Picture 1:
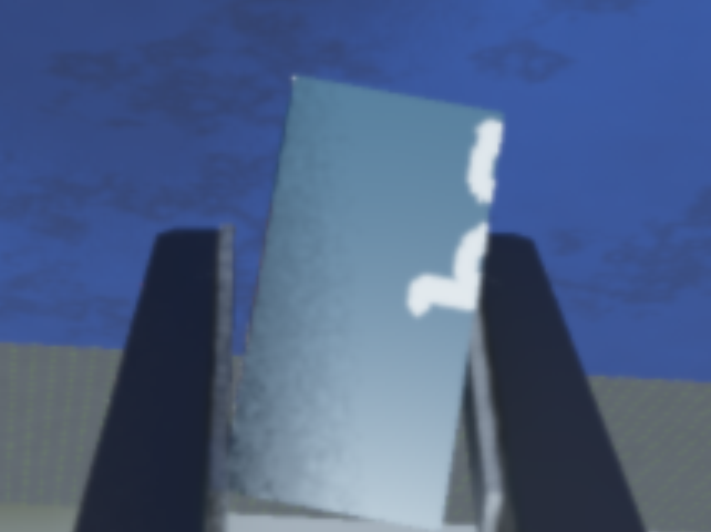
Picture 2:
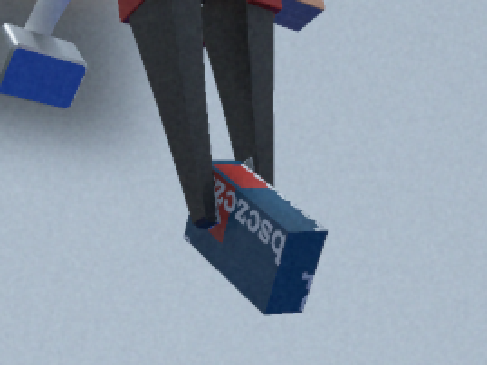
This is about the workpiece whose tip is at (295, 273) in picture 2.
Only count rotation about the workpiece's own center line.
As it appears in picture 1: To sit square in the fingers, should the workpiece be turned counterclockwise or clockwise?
counterclockwise
